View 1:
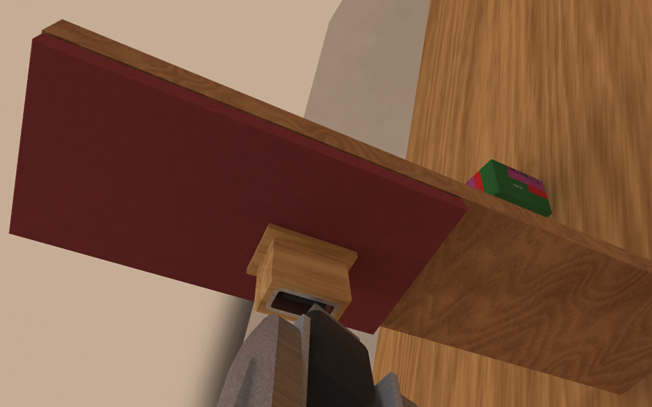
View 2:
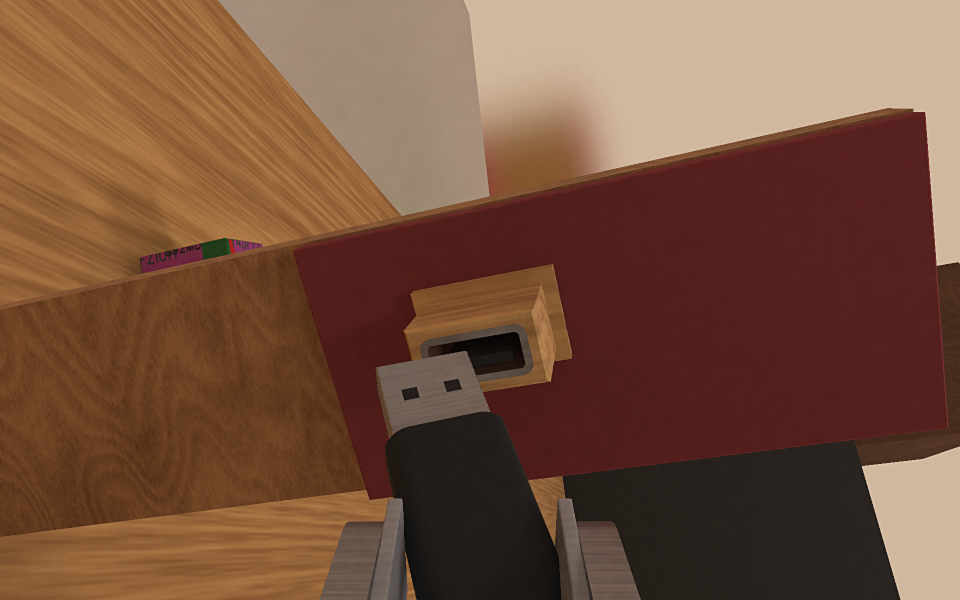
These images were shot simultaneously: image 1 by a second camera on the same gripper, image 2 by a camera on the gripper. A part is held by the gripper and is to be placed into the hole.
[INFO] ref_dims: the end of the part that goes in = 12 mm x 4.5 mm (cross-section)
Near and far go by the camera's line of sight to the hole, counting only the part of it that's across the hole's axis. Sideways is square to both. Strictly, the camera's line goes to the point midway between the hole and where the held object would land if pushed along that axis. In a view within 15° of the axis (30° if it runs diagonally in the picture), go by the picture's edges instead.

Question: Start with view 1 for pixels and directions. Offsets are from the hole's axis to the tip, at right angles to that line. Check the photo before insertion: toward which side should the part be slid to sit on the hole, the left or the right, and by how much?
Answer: The left, 5.7 mm
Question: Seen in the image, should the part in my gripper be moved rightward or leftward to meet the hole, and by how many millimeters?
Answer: Leftward, 5.7 mm
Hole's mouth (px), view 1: (302, 306)
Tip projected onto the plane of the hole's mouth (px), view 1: (330, 316)
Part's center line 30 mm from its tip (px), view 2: (489, 583)
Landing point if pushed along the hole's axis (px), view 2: (427, 360)
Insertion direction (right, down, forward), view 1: [-0.06, -0.56, 0.83]
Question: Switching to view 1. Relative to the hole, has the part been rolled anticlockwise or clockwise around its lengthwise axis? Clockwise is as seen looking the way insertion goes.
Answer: Clockwise
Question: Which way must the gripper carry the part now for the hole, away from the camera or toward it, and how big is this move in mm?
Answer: Toward the camera, 3.5 mm.
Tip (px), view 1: (331, 328)
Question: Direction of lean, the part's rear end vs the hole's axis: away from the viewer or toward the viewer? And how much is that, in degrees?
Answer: Toward, 35 deg
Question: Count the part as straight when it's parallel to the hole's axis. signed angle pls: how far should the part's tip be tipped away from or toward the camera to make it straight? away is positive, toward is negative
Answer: -35°
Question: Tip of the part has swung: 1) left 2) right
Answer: 2
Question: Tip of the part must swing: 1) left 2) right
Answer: 1
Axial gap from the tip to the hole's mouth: 3.3 mm
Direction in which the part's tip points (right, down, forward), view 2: [-0.28, -0.62, 0.73]
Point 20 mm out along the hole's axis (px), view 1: (304, 392)
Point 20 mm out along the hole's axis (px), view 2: (443, 425)
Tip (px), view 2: (422, 369)
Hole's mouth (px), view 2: (476, 356)
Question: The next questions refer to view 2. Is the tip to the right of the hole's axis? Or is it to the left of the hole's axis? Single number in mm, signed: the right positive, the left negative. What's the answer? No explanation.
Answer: -5.4
